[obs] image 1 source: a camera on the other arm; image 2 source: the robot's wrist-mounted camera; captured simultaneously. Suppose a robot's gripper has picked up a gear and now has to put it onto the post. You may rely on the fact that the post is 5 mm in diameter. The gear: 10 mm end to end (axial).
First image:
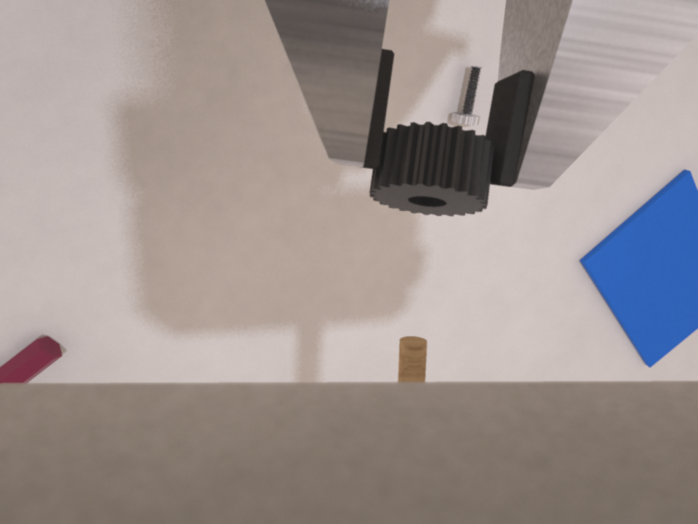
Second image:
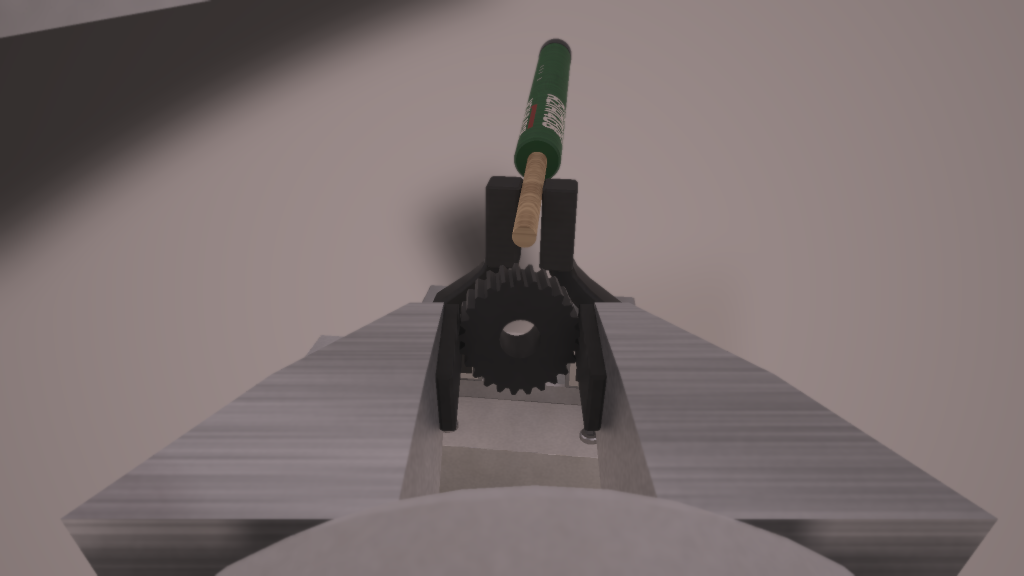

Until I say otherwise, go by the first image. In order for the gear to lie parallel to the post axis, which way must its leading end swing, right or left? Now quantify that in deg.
Right, 5°
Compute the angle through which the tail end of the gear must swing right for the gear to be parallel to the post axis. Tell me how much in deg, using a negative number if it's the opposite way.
-5
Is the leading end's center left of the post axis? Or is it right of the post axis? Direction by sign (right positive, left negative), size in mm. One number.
1.3
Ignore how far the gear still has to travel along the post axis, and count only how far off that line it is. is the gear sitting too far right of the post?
yes
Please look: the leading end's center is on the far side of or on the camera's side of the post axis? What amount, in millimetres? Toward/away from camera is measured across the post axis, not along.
Camera's side, 1.8 mm
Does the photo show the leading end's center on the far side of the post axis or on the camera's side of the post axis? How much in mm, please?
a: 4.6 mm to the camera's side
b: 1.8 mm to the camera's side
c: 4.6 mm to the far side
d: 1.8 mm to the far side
b
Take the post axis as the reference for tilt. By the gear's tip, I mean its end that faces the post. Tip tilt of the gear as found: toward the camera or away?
As found, the tip is tilted 17° toward the camera.
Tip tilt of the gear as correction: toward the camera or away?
As correction, the tip should be tilted 17° away from the camera.
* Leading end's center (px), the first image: [427, 201]
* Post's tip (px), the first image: [413, 340]
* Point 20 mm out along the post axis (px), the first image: [418, 231]
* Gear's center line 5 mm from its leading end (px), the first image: [430, 173]
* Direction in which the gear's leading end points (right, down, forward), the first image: [-0.14, 0.98, -0.12]
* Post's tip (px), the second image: [524, 237]
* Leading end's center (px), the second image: [516, 317]
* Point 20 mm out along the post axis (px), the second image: [514, 291]
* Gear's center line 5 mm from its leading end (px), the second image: [518, 328]
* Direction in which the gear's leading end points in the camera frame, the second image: [-0.04, -0.31, 0.95]
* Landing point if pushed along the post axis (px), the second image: [528, 245]
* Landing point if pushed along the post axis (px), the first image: [420, 344]
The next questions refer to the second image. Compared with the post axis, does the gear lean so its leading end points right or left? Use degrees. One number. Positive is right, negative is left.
-6
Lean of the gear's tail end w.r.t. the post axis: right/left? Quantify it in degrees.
Right, 6°
